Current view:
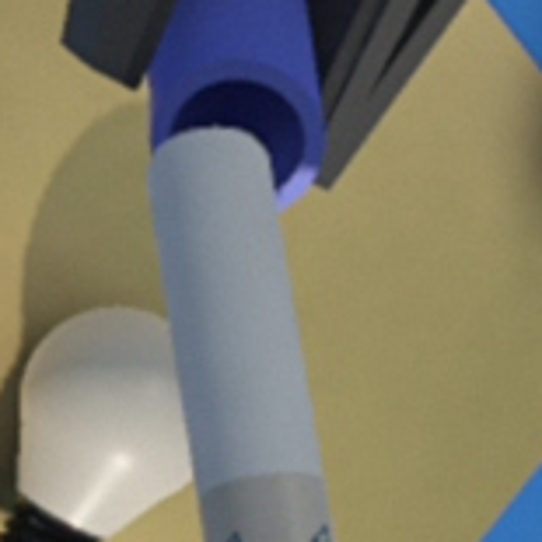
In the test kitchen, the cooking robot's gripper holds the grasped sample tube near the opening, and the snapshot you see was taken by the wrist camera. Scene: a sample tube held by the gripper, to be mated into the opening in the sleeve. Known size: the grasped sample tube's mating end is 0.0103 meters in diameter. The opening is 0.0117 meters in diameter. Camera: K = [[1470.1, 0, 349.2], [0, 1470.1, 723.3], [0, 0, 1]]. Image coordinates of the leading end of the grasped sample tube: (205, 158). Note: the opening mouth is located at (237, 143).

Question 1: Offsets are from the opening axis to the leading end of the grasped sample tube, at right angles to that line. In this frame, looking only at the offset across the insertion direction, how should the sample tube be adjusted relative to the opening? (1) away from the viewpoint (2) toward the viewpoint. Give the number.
1
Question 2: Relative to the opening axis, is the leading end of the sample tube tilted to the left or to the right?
left
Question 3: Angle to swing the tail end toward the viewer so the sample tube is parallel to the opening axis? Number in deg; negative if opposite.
29
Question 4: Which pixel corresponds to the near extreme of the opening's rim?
(233, 78)
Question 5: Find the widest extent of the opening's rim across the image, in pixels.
137
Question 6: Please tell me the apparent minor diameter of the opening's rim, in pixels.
124
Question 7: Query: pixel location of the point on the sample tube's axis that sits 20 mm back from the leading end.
(243, 387)
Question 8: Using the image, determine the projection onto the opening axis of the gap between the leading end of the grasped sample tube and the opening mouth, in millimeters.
3.6
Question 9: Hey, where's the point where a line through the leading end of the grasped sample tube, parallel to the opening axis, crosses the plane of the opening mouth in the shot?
(203, 134)
